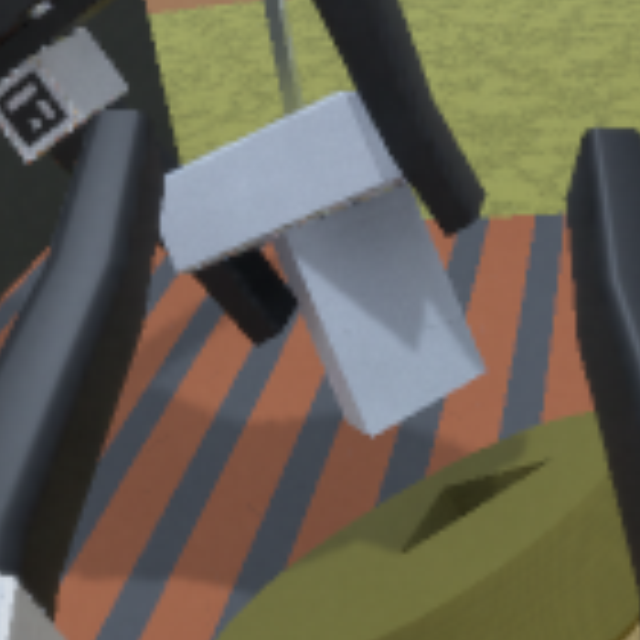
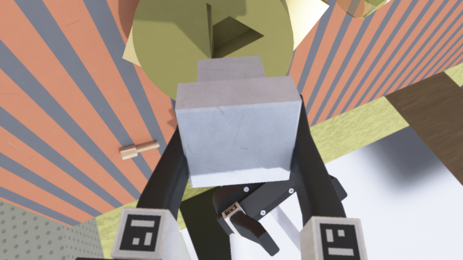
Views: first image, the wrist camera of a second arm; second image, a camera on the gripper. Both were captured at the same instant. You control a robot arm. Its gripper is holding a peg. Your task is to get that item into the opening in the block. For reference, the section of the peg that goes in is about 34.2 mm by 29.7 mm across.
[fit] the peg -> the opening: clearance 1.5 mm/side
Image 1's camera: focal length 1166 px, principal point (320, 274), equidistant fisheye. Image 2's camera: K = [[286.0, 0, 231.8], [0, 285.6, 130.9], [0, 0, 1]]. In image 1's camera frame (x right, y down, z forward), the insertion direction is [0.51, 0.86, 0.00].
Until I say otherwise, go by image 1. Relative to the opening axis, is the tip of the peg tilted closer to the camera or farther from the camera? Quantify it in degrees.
farther, 1°
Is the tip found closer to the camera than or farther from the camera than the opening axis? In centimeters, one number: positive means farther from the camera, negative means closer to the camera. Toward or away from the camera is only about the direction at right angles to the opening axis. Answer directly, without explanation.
-1.01
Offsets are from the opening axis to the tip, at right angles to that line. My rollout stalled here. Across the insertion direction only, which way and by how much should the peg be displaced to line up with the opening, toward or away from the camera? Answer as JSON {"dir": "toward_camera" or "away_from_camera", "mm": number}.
{"dir": "away_from_camera", "mm": 10.1}
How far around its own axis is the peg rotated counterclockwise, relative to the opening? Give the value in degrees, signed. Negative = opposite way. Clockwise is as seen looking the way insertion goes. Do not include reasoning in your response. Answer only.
31
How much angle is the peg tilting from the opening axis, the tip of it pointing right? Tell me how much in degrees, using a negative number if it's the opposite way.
-8
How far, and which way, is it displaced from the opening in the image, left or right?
1.7 mm left
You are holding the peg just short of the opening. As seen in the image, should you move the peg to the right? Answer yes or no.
Yes
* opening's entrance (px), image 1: (464, 500)
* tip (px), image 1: (401, 409)
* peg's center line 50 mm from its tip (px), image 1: (307, 185)
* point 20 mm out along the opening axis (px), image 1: (418, 423)
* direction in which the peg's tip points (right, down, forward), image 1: [0.39, 0.92, 0.02]
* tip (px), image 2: (229, 73)
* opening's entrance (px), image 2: (227, 35)
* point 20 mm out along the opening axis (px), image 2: (225, 52)
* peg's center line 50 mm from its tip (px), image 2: (237, 131)
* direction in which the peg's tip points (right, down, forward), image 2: [-0.08, -0.67, 0.74]
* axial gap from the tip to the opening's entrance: 2.60 cm
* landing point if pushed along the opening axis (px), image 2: (231, 50)
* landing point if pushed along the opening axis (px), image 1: (463, 514)
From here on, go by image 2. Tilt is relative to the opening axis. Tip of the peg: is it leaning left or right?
Left.
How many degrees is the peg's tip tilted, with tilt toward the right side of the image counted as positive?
-7°
